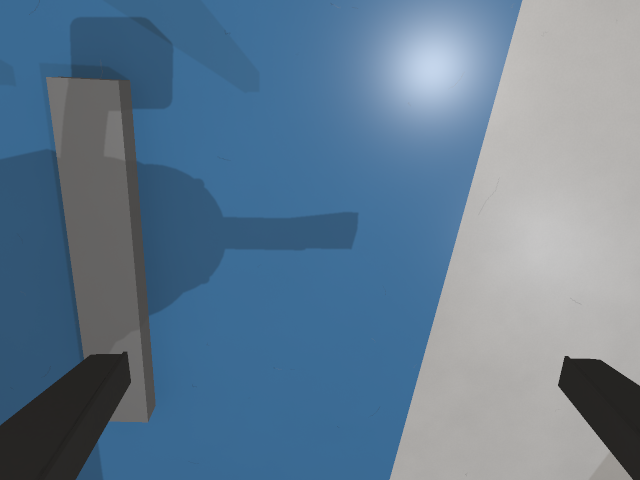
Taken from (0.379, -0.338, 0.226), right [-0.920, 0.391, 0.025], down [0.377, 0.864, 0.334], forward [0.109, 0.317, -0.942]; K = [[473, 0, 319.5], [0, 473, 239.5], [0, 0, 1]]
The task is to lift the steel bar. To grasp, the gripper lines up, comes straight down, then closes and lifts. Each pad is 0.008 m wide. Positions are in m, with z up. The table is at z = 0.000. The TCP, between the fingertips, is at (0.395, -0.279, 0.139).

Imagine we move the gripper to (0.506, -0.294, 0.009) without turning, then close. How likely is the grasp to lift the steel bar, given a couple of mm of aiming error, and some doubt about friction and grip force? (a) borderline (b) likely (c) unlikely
b
